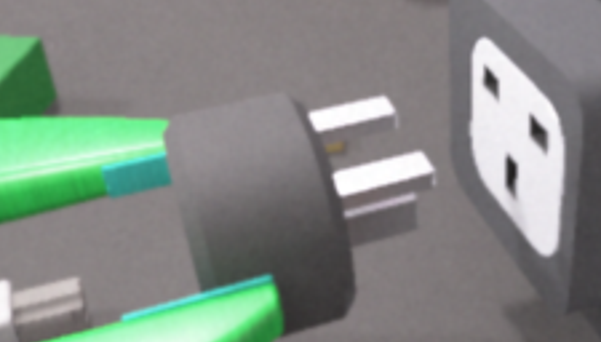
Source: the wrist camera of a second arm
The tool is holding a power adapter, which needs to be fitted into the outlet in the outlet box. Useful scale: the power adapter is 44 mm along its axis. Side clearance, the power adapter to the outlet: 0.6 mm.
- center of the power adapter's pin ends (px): (413, 178)
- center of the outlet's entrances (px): (512, 146)
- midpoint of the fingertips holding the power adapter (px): (248, 217)
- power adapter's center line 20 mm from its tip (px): (315, 204)
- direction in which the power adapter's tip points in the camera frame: [0.92, -0.24, 0.31]
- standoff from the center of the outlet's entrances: 22.0 mm
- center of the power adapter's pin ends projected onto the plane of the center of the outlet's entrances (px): (511, 154)
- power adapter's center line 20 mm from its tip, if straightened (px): (316, 202)

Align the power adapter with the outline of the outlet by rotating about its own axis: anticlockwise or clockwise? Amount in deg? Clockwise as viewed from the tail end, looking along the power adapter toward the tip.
0 degrees

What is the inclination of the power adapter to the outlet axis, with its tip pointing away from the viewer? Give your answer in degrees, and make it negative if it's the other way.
-2

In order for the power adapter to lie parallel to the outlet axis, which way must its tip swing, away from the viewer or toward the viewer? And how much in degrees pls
2 degrees away
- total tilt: 2 degrees
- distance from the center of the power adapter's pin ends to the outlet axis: 2.2 mm
